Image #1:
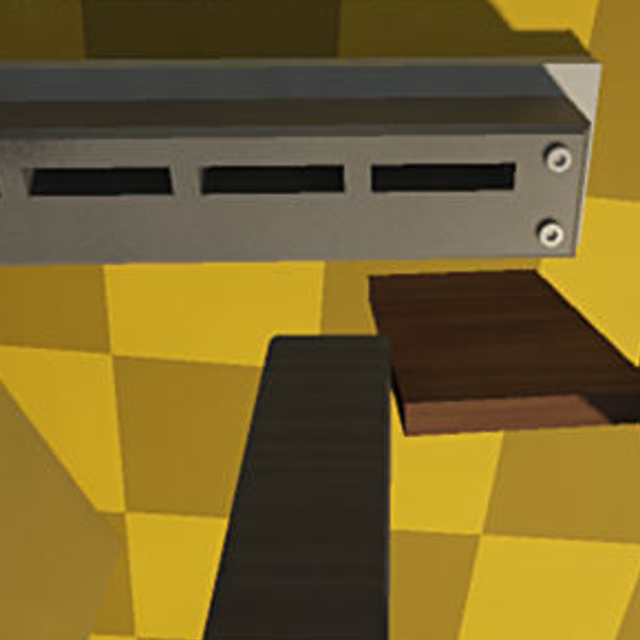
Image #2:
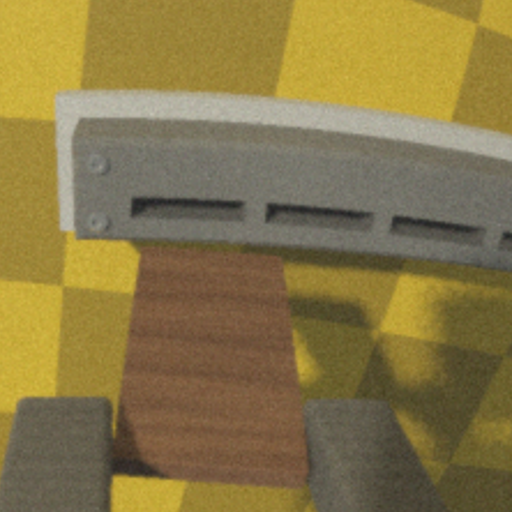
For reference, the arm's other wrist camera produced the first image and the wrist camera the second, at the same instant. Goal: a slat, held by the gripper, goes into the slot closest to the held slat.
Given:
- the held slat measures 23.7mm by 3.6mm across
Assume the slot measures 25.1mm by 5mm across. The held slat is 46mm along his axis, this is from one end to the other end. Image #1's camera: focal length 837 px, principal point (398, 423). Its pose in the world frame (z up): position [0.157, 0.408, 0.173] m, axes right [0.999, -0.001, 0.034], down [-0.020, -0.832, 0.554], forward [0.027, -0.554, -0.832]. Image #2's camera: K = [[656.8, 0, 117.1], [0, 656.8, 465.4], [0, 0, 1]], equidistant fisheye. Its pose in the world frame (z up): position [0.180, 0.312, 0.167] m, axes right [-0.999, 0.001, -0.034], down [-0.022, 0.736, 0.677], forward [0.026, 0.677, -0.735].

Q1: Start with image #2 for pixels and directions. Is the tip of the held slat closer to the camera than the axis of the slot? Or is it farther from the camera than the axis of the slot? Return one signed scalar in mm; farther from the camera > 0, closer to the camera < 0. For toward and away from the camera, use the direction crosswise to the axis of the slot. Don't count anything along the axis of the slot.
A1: -3.6

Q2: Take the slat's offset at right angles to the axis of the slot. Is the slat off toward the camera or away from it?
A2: toward
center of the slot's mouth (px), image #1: (443, 177)

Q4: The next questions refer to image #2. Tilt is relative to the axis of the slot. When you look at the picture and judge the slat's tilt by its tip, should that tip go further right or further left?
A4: The tip should go further left.
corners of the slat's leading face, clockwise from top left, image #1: (367, 274), (534, 268), (533, 292), (368, 299)
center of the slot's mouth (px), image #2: (188, 209)
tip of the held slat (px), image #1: (451, 283)
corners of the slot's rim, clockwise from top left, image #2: (130, 197), (246, 201), (244, 222), (130, 217)
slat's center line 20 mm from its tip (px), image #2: (211, 334)
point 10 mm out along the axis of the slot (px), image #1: (448, 196)
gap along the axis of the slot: 35.3 mm
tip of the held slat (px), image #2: (210, 258)

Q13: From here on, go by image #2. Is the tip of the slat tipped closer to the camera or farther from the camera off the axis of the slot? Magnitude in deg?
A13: 8° closer

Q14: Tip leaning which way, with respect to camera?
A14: Toward the camera.
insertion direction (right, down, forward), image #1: [-0.03, -0.55, 0.83]
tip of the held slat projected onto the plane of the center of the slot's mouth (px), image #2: (196, 192)
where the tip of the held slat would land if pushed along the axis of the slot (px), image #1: (434, 200)
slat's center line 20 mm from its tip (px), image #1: (478, 327)

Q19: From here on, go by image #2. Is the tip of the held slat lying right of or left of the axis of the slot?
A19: right

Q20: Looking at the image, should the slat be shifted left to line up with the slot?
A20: Yes
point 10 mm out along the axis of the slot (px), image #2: (191, 225)

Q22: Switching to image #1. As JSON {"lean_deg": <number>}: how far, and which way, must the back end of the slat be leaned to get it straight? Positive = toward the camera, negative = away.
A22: {"lean_deg": -8}

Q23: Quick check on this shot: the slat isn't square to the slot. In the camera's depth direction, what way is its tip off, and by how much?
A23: Away from the camera, 8°
